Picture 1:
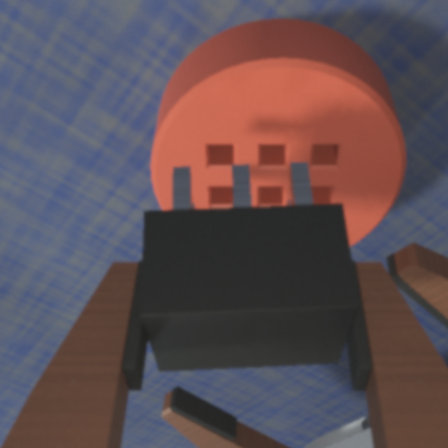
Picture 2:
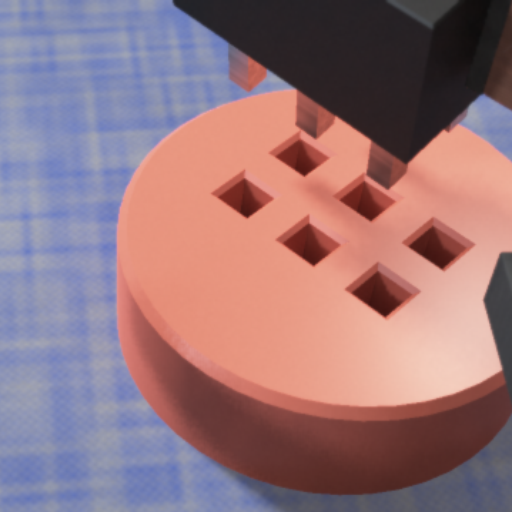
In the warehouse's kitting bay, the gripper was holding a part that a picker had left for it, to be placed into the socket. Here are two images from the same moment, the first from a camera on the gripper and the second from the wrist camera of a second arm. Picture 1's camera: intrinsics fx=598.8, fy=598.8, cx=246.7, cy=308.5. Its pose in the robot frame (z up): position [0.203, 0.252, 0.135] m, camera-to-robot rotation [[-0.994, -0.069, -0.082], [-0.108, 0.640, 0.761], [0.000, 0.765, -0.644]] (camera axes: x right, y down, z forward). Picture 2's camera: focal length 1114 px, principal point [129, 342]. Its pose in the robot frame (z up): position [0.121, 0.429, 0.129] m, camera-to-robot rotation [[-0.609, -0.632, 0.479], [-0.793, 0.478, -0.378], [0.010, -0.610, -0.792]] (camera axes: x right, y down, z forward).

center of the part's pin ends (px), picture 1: [240, 189]
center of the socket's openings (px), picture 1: [272, 177]
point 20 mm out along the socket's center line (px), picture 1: [275, 235]
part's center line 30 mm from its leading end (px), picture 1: [247, 312]
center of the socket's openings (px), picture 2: [340, 218]
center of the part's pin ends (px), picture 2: [345, 97]
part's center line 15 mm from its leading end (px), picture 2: [353, 17]
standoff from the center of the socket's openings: 12.7 mm
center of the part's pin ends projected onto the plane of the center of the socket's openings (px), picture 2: [330, 167]
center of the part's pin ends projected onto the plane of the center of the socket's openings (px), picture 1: [241, 153]
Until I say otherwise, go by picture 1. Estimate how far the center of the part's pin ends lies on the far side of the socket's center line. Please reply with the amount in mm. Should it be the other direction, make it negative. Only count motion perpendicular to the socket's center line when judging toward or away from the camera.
-6.9
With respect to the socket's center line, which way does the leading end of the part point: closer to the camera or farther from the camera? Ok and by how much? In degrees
closer, 12°
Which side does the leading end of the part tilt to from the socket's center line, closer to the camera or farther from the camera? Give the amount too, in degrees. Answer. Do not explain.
closer, 12°
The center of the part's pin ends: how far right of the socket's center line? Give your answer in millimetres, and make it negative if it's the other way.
-7.3
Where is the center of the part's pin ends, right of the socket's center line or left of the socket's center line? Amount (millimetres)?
left, 7.3 mm
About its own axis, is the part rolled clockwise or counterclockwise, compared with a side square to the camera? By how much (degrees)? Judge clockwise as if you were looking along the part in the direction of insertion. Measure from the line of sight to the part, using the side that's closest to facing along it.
clockwise, 2°
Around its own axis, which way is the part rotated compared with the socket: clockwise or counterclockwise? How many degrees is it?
0°
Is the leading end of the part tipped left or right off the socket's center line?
left
